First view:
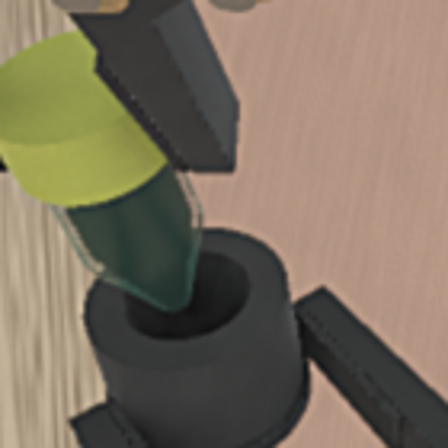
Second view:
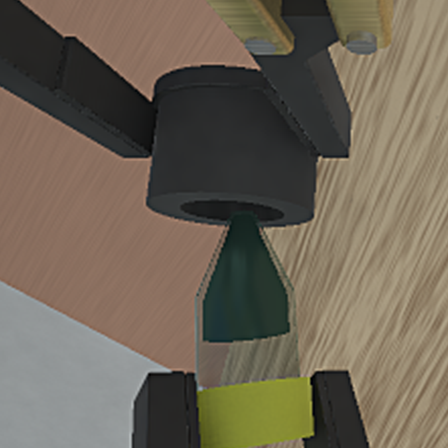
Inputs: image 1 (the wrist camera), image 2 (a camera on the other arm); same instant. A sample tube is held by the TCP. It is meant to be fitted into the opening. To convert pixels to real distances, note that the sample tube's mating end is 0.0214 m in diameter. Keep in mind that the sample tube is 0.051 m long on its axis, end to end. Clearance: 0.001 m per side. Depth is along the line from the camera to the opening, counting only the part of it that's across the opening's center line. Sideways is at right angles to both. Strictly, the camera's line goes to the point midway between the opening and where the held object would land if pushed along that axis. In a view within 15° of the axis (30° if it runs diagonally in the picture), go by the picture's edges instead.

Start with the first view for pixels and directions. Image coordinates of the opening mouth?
x=186, y=293

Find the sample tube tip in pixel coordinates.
x=175, y=299

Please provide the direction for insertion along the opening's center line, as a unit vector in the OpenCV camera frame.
[0.02, 0.75, 0.66]

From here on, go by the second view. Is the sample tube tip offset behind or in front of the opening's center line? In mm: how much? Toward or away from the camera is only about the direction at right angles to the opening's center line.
in front, 1.5 mm

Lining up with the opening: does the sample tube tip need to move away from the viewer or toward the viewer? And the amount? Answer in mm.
away, 1.5 mm

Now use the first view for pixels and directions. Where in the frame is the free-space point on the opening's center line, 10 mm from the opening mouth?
x=176, y=254

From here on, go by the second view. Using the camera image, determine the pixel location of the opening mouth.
x=233, y=212

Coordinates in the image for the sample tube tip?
x=242, y=213

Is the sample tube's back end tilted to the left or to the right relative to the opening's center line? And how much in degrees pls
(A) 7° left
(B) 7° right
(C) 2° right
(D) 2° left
B

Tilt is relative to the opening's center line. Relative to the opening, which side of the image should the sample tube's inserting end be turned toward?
Right

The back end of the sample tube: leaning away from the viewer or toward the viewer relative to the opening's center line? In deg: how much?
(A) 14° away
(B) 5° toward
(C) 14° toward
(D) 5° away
B

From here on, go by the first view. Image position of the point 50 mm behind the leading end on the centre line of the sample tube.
x=70, y=90

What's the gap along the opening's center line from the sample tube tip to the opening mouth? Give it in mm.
0.5 mm

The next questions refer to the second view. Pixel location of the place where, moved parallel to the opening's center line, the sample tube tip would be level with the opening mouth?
x=243, y=211

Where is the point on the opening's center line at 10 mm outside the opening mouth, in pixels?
x=229, y=253

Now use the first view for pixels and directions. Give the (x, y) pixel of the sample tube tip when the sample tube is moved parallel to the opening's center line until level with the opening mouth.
x=175, y=302
